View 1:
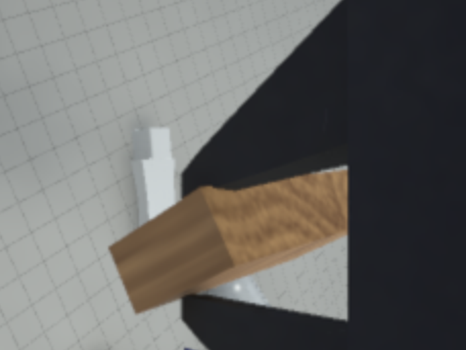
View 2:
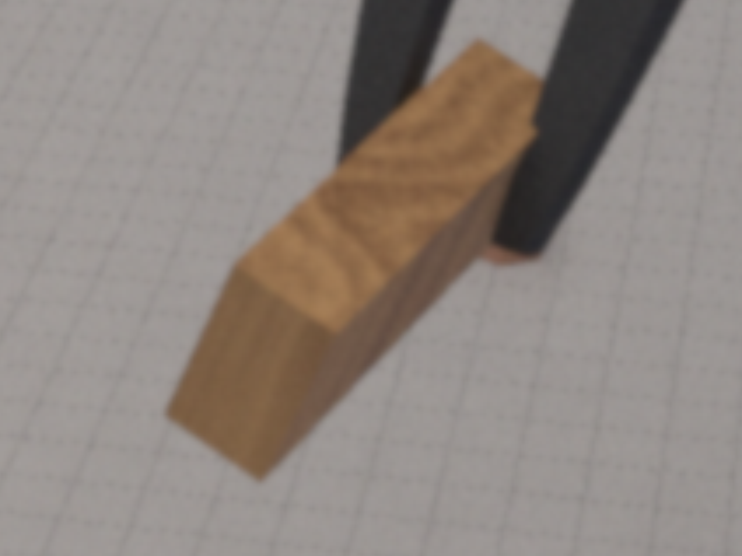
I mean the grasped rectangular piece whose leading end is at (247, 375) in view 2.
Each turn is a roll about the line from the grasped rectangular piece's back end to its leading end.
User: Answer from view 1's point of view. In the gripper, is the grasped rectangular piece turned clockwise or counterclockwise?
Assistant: Counterclockwise
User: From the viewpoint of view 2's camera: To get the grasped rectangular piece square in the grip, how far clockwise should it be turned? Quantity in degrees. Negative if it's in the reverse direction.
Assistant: -23
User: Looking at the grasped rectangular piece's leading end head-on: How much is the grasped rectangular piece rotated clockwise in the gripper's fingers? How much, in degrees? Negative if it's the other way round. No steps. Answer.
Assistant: 23
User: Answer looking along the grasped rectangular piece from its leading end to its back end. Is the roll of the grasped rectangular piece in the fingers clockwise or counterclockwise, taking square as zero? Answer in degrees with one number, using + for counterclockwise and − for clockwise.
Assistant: -23
